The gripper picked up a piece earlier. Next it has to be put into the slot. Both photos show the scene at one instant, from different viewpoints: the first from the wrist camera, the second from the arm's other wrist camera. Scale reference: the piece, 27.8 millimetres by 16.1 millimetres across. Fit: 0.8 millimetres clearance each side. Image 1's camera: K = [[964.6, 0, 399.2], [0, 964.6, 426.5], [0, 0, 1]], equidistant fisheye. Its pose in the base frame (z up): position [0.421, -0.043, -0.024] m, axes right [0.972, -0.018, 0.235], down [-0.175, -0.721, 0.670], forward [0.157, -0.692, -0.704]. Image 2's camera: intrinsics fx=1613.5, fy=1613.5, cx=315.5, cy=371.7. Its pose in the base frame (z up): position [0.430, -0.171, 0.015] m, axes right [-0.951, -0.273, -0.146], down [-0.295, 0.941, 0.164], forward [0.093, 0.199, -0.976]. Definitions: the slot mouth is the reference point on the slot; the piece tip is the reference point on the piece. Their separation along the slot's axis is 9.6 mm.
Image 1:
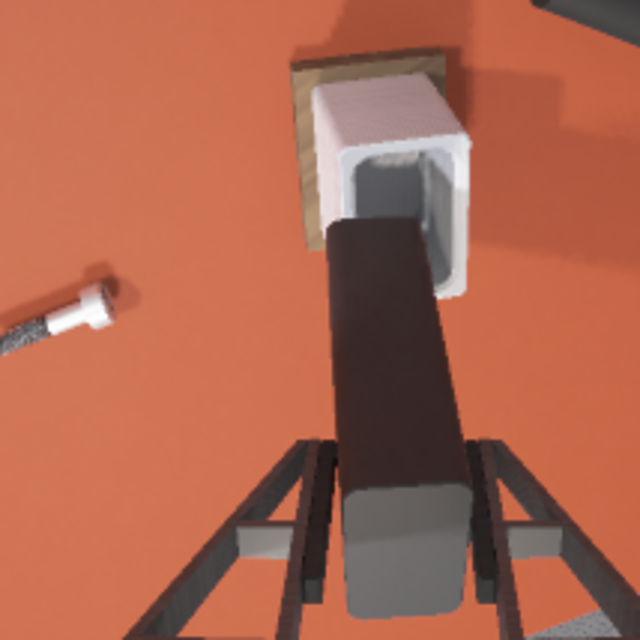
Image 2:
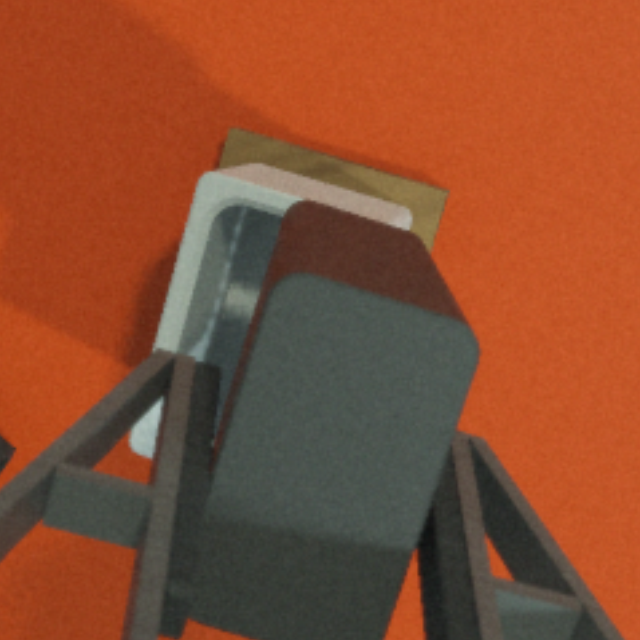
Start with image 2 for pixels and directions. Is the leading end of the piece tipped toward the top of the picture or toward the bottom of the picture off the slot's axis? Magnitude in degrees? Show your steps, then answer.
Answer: Leading end at (322, 336)
50 mm back along its center line: (325, 444)
If it were straight, that would be at (233, 426)
The difference has a component of 17.5 px toward the bottom of the picture
At about 12.35 px/mm, that's 17.5 / 12.35 = 1.4 mm
Its tail end leans asin(1.4 / 50) = 2° that way, so its leading end points toward the top of the picture
Final answer: 2° up
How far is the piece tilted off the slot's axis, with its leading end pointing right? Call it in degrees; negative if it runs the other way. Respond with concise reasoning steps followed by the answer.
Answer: Leading end at (322, 336)
50 mm back along its center line: (325, 444)
If it were straight, that would be at (233, 426)
The difference has a component of 90.5 px right
At about 12.44 px/mm, that's 90.5 / 12.44 = 7.3 mm
Its tail end leans asin(7.3 / 50) = 8° that way, so its leading end points left
Final answer: -8
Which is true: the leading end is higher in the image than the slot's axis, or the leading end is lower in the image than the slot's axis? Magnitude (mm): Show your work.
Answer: Leading end at (322, 336), slot at (256, 341)
Gap along the axis ≈ 9.6 mm
Pushed straight in, it lands at (334, 324)
Its miss has a component of 18.3 px toward the top of the picture
Scale that way ≈ 8.54 px/mm
Offset = 18.3 / 8.54 = 2.1 mm
Final answer: 2.1 mm higher
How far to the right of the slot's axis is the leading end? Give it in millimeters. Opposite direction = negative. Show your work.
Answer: Leading end at (322, 336), slot at (256, 341)
Gap along the axis ≈ 9.6 mm
Pushed straight in, it lands at (334, 324)
Its miss has a component of 78.7 px right
Scale that way ≈ 8.52 px/mm
Offset = 78.7 / 8.52 = 9.2 mm
Final answer: 9.2
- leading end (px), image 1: (374, 284)
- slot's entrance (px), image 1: (407, 227)
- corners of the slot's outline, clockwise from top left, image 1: (354, 161), (455, 149), (453, 286), (362, 300)
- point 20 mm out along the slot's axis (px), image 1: (436, 289)
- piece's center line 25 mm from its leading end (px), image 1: (385, 380)
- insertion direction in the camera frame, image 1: [-0.23, -0.67, 0.70]
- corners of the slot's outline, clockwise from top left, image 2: (216, 197), (364, 242), (294, 481), (152, 436)
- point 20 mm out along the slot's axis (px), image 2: (221, 369)
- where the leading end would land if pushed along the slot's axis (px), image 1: (362, 255)
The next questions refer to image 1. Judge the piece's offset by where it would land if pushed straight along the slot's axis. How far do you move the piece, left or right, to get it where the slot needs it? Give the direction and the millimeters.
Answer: 9.3 mm right
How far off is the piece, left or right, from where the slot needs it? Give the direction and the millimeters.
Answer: 9.3 mm left
